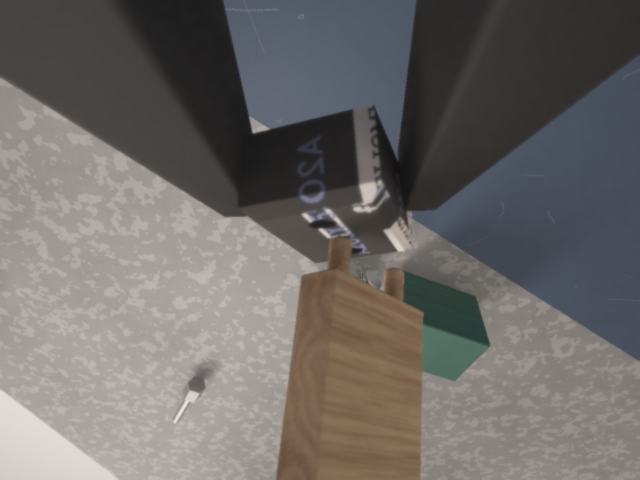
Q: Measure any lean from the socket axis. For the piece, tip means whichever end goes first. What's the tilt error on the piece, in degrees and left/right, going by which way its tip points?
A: 8° right
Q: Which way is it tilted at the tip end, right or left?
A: right
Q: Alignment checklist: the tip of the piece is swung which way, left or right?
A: right
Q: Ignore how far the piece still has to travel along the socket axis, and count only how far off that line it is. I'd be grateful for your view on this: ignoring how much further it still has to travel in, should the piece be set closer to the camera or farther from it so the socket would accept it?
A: closer
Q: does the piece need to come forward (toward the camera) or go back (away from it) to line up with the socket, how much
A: forward, 7 mm
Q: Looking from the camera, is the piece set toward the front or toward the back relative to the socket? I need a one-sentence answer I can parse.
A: It is set toward the back.
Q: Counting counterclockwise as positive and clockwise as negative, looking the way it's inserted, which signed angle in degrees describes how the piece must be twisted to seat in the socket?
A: -22°
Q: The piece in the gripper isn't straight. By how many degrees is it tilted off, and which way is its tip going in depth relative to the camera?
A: 6°, tip away from the camera
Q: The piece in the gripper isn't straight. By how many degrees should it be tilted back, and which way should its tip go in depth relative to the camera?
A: 6°, tip toward the camera
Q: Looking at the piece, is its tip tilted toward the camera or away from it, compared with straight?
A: away
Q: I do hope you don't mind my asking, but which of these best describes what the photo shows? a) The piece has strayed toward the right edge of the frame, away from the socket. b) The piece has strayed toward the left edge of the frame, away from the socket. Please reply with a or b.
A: a
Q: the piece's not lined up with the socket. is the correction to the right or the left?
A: to the left
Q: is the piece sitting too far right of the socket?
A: yes
